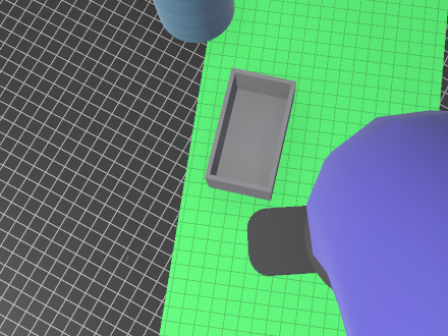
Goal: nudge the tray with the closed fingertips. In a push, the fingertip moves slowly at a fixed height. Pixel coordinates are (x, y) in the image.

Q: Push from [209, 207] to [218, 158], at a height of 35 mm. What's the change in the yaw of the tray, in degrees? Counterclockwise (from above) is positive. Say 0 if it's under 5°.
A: -10
